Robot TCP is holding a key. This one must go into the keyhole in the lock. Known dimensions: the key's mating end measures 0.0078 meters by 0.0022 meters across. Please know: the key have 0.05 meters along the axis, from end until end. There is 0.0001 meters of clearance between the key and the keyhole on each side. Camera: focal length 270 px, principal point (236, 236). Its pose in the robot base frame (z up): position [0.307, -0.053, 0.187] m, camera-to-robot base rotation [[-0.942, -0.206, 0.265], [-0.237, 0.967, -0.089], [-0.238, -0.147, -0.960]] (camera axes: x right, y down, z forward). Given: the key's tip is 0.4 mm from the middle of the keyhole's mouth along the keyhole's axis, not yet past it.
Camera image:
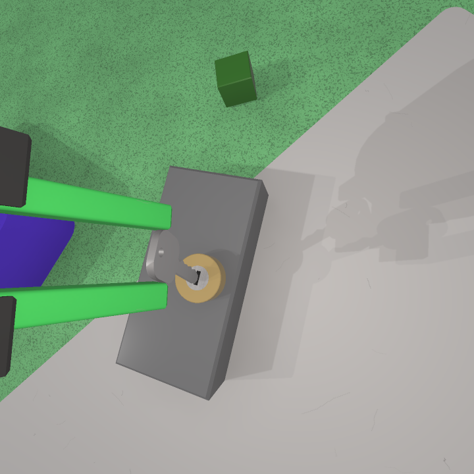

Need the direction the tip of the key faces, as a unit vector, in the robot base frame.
[-0.02, 0.22, -0.98]
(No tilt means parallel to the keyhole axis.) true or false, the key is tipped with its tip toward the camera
false
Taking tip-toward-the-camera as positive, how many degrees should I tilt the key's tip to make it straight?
2 degrees
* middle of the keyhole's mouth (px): (197, 277)
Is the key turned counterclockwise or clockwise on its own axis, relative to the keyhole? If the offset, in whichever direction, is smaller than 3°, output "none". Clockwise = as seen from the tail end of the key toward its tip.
counterclockwise
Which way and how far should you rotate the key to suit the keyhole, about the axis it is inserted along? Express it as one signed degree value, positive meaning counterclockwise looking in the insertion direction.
-11°
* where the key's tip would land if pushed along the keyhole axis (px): (196, 277)
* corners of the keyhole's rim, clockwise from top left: (197, 270), (200, 271), (197, 285), (193, 284)
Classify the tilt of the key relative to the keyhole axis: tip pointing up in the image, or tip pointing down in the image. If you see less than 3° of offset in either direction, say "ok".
down
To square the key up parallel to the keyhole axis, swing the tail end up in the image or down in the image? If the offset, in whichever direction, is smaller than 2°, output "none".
down
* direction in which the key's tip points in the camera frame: [0.20, 0.36, 0.91]
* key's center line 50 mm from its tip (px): (153, 249)
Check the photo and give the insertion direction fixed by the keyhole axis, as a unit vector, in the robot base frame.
[0.00, 0.00, -1.00]
